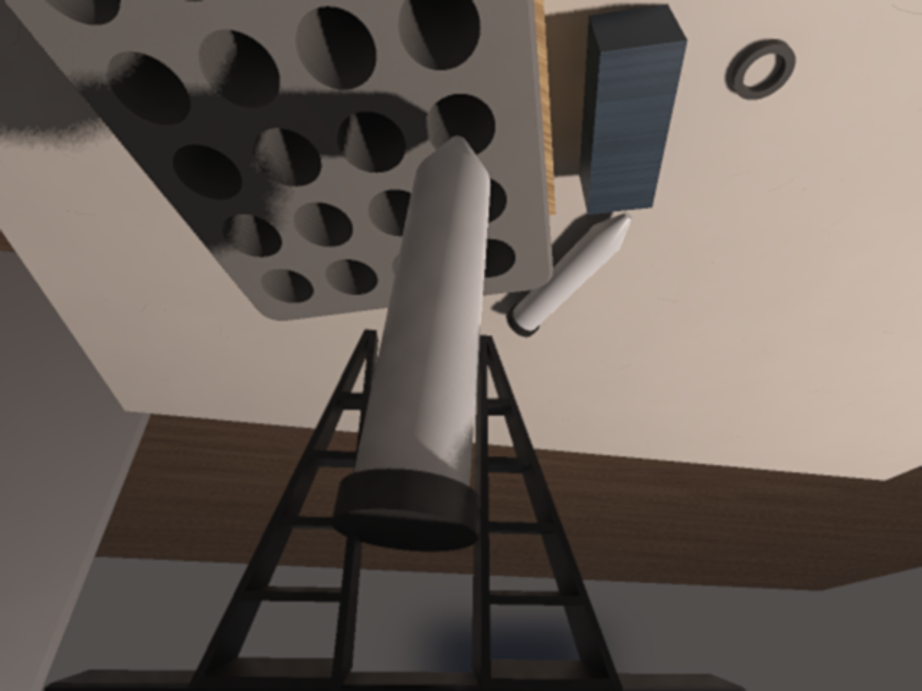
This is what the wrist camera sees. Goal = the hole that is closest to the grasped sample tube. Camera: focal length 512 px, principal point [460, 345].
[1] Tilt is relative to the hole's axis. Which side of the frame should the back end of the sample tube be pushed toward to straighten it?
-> Right
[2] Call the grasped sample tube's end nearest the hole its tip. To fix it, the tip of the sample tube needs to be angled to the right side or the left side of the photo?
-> It needs to be angled to the left side.
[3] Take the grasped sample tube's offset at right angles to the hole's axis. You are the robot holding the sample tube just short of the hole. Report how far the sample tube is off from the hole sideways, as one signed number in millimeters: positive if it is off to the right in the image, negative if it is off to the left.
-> -1 mm
